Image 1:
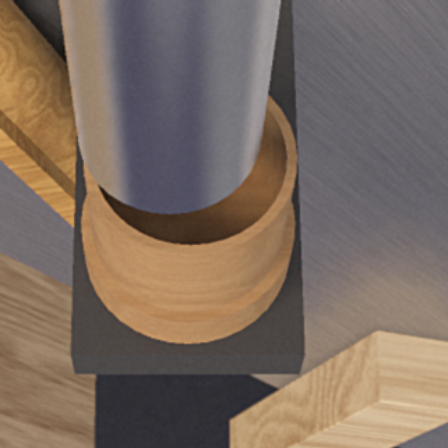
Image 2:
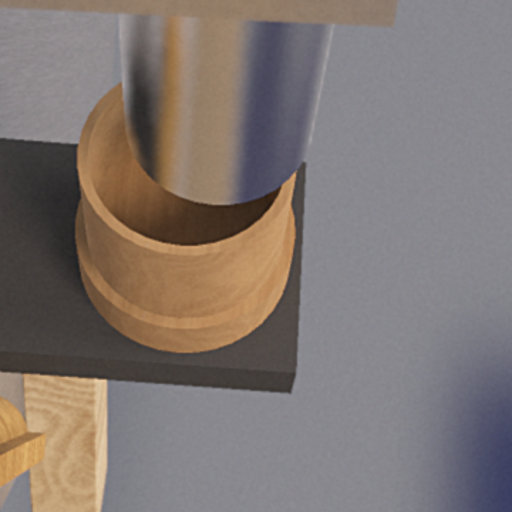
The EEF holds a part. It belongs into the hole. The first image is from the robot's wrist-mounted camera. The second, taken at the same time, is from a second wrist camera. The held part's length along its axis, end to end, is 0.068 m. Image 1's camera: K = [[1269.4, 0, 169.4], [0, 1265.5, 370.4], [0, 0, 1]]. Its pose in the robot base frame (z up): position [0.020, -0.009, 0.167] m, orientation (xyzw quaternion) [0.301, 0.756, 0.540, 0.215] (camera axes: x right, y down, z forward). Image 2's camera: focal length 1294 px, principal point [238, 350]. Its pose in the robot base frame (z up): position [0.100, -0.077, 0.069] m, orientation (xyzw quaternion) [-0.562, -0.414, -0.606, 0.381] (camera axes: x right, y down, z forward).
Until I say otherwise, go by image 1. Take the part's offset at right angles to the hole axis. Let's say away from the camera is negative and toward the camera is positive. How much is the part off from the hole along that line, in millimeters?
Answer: +4.8 mm

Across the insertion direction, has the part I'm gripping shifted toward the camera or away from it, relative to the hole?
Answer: It has shifted toward the camera.
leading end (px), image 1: [169, 131]
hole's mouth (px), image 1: [190, 156]
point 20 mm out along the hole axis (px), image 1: [192, 94]
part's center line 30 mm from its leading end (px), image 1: [169, 17]
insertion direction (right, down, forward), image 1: [0.00, 0.33, 0.95]
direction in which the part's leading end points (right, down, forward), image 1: [0.00, 0.33, 0.95]
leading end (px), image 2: [219, 121]
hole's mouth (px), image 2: [187, 156]
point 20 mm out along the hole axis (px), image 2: [189, 88]
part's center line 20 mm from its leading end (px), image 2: [224, 43]
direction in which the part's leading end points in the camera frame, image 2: [-0.05, 0.37, 0.93]
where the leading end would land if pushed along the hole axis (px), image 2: [215, 176]
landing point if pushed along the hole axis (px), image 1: [169, 182]

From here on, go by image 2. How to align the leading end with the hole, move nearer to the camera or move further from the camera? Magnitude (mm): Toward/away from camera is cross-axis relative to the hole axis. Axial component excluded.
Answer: further, 3.6 mm

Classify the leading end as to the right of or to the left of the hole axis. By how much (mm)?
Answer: right, 4.7 mm

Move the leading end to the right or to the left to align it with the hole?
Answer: left
